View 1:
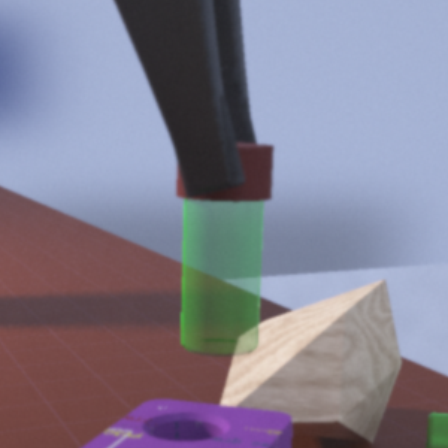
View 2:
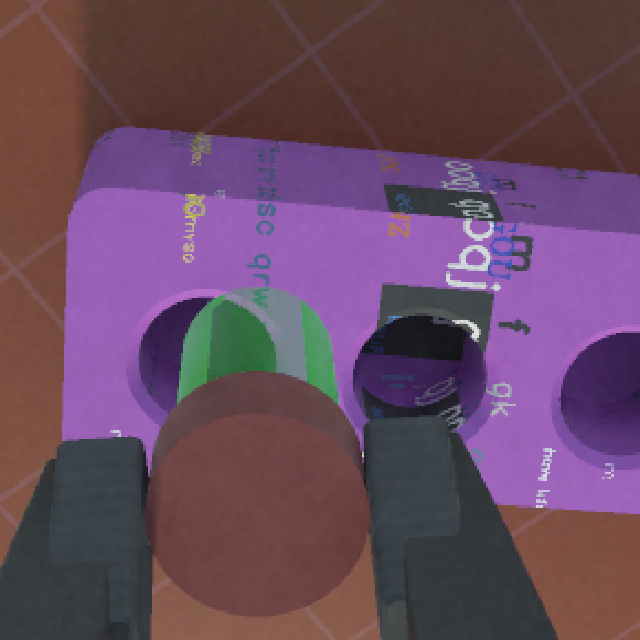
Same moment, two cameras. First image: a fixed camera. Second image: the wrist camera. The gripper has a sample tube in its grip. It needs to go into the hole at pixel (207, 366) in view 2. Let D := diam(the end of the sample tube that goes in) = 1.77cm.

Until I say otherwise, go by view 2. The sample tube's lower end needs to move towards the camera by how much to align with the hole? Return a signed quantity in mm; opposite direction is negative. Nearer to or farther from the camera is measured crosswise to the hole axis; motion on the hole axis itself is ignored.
-10.5
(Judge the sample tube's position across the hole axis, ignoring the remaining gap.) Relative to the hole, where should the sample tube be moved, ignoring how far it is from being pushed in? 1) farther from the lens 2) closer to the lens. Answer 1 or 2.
1
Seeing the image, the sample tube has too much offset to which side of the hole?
The right
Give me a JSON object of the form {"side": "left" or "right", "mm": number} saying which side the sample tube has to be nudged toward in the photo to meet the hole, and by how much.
{"side": "left", "mm": 6.3}
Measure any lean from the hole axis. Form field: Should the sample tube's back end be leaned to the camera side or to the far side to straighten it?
The back end should be leaned 2° to the far side.
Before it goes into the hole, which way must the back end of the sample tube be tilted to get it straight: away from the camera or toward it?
The back end must be tilted 2° away from the camera.
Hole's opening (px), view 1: [186, 426]
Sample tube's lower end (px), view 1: [219, 347]
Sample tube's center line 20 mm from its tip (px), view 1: [222, 262]
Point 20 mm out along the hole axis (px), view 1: [185, 347]
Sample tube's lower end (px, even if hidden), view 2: [258, 355]
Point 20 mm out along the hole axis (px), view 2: [202, 426]
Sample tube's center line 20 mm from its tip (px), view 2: [258, 416]
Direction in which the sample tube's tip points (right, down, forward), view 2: [-0.09, -0.41, 0.91]
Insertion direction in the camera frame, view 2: [-0.09, -0.44, 0.89]
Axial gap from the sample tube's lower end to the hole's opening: 22.3 mm
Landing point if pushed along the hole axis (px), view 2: [258, 293]
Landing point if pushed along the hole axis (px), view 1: [219, 439]
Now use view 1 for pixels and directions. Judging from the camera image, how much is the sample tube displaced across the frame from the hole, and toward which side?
8.0 mm toward the right
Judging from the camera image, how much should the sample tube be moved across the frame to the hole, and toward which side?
8.0 mm toward the left
